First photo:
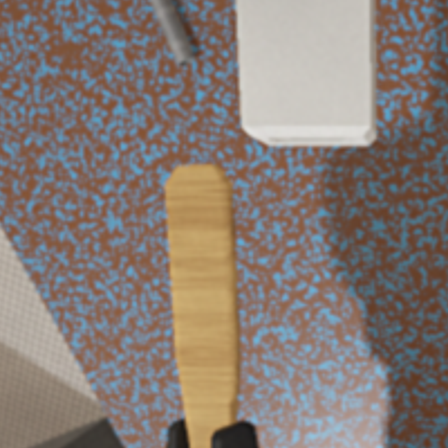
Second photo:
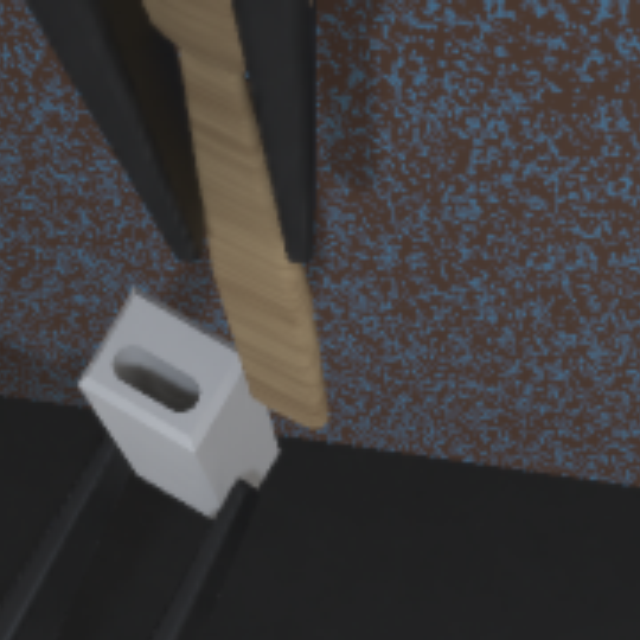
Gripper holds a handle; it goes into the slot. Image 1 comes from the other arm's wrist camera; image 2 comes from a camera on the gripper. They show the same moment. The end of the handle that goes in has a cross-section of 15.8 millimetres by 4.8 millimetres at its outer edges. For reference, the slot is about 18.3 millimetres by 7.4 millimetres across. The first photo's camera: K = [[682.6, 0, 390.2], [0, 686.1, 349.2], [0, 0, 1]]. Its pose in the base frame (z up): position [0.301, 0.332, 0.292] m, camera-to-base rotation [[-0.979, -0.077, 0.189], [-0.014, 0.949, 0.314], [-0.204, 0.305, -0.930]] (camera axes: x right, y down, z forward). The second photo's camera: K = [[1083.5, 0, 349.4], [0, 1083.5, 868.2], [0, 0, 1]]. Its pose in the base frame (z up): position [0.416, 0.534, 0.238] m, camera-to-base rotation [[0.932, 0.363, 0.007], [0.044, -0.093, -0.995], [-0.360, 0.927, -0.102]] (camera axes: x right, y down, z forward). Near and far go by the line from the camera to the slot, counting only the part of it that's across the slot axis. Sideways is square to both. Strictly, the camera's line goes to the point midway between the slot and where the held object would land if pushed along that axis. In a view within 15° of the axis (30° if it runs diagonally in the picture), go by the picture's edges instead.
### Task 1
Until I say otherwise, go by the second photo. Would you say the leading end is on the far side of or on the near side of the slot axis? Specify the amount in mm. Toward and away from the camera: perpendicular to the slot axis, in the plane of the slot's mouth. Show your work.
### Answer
The second photo: leading end at (291, 411), slot at (156, 378)
The first photo: leading end at (197, 165), slot at (310, 139)
Let g be the gap along the axis, d the offset away from the second photo's camera, and s the offset to the right in the second photo
s ≈ 21.7 mm
In the second photo it looks -15.1 mm out along the axis: 0.45 g + 0.89 d - 0.09 s = -15.1
In the first photo it looks 5.7 mm out along the axis: 0.99 g + 0.05 d + 0.09 s = 5.7
Solving: g = 4.6 mm, d = -17.1 mm
Final answer: 17.1 mm to the near side
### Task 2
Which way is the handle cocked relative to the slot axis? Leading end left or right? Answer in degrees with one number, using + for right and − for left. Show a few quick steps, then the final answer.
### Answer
Leading end at (291, 411)
50 mm back along its center line: (257, 261)
If it were straight, that would be at (257, 261)
The difference has a component of 0.0 px left
At about 7.23 px/mm, that's 0.0 / 7.23 = 0.0 mm
Its rear end leans asin(0.0 / 50) = 0° that way
Final answer: 0
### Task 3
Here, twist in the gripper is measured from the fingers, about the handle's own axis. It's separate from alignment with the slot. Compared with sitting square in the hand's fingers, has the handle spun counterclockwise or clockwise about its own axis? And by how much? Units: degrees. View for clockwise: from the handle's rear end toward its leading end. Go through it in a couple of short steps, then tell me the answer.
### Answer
Across its leading end, its midline runs from (268, 399) to (313, 422)
Square in the fingers, that would run from (265, 410) to (316, 411)
So it's rolled about 25° clockwise
Final answer: 25° clockwise
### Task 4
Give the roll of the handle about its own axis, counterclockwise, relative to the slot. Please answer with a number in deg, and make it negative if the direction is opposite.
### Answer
+4
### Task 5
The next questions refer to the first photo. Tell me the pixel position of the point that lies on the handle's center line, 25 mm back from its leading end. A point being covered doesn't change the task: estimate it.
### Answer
(204, 275)
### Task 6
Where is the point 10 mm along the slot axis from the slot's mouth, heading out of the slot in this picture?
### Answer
(312, 187)
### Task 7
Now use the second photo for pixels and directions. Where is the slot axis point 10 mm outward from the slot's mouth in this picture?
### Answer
(144, 354)
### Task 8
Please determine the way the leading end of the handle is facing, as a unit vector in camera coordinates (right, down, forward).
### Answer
[0.04, -0.01, 1.00]
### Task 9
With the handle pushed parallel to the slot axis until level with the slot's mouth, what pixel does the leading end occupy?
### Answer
(293, 421)
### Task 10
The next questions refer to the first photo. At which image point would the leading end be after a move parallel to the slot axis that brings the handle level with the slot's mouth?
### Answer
(196, 143)
